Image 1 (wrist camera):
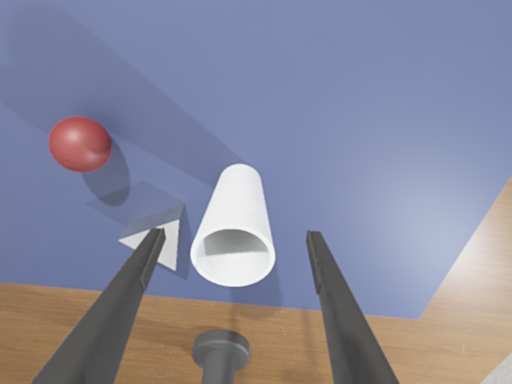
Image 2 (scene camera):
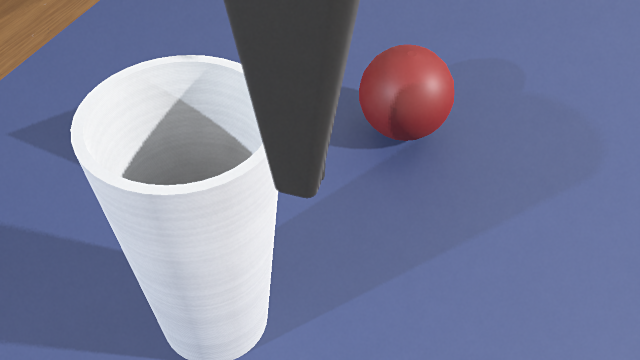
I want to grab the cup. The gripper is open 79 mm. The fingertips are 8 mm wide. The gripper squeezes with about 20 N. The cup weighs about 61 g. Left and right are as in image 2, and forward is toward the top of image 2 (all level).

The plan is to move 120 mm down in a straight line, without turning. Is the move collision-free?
Yes.
